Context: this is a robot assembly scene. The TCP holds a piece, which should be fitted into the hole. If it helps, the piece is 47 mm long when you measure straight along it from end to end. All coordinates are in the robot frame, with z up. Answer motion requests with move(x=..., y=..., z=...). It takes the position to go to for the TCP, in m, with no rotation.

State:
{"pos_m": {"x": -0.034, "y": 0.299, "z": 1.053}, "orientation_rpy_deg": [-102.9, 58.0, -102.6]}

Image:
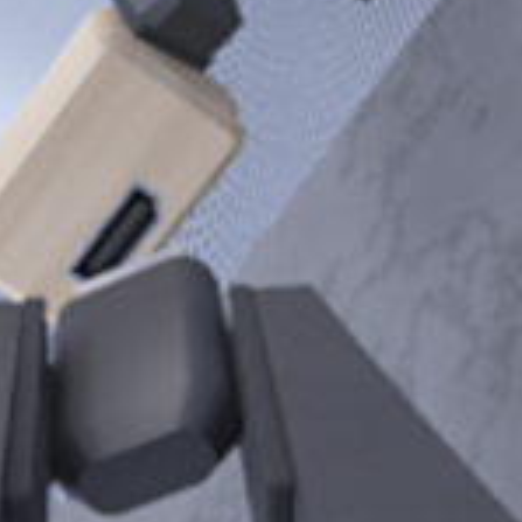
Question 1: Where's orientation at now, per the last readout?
[-102.9, 58.0, -102.6]
